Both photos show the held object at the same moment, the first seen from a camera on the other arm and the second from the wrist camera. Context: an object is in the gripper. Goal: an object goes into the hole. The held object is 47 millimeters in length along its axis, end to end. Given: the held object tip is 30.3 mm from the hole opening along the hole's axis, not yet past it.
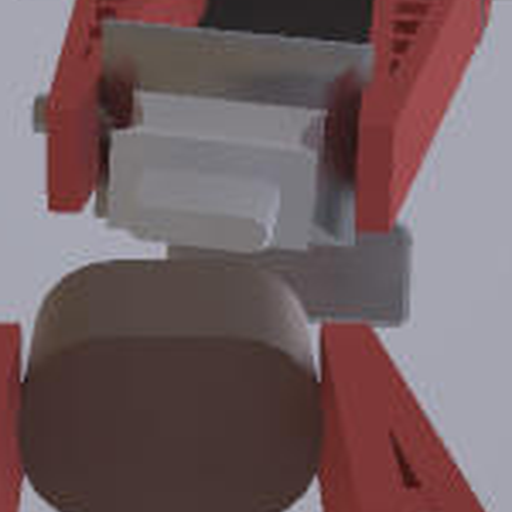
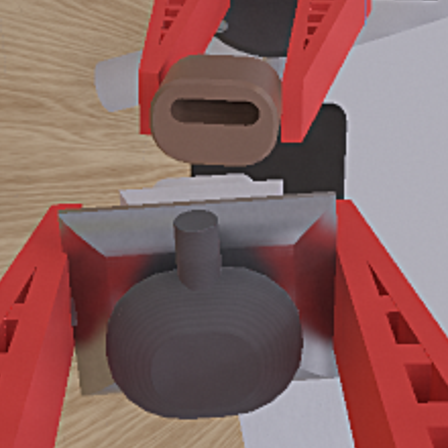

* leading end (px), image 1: [196, 229]
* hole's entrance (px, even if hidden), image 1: [175, 370]
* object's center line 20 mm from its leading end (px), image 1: [218, 165]
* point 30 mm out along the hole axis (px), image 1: [175, 241]
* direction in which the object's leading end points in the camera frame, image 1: [-0.16, 0.30, -0.94]
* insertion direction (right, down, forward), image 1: [0.00, 0.30, -0.95]
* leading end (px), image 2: [203, 187]
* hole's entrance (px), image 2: [214, 112]
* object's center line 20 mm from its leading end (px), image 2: [203, 250]
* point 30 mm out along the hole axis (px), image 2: [189, 178]
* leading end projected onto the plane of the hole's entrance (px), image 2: [226, 119]
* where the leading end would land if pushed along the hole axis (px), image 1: [200, 356]

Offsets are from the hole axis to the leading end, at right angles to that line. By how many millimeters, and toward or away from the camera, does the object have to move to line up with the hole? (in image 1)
1.4 mm away from the camera.

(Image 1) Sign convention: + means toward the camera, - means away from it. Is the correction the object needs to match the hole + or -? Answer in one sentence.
The correction is -.

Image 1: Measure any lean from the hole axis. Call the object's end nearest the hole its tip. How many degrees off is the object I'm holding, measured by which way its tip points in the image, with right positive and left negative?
-9°

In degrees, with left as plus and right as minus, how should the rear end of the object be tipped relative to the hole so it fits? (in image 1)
+9°

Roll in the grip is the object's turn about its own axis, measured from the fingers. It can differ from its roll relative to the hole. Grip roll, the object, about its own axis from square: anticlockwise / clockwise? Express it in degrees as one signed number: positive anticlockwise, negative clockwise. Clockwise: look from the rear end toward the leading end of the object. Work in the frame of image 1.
3

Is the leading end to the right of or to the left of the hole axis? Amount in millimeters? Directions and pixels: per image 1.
right, 2.4 mm

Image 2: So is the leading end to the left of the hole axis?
no
